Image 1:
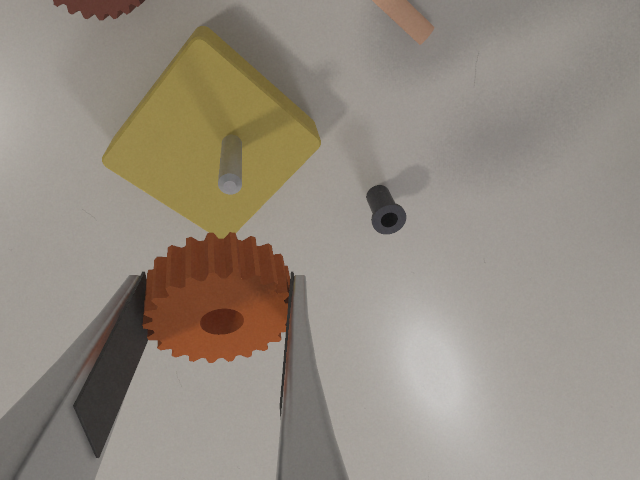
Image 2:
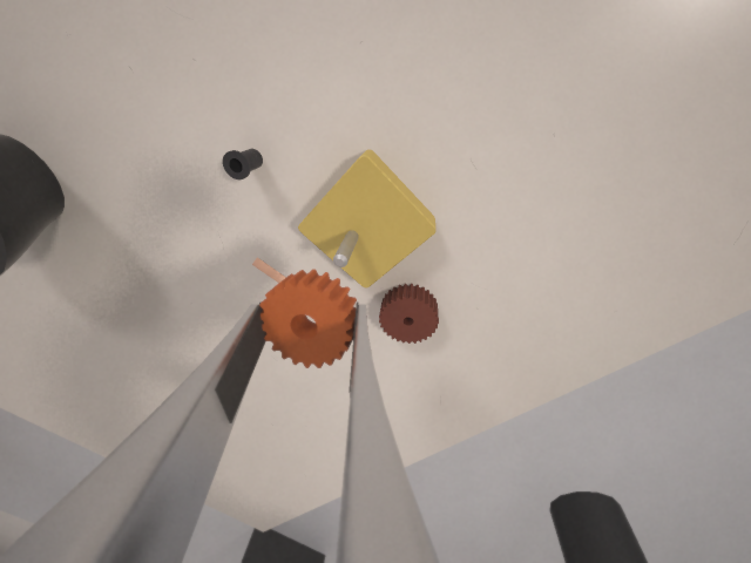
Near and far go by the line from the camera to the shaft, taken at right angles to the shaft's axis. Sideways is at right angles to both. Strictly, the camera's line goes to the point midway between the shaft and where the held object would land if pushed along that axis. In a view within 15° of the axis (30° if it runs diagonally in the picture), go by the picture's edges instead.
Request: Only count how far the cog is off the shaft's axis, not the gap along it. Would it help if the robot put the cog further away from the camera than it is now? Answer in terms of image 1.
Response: No

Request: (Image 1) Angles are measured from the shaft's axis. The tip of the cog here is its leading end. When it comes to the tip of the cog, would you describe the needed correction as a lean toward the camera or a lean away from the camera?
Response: Away

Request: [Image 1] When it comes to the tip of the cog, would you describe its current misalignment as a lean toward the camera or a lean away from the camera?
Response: Toward

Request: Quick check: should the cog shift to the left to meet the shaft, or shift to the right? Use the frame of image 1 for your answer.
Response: It should shift to the right.

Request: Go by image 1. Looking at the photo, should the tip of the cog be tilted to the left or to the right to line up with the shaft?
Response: To the right.

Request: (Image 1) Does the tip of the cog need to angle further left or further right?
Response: Further right
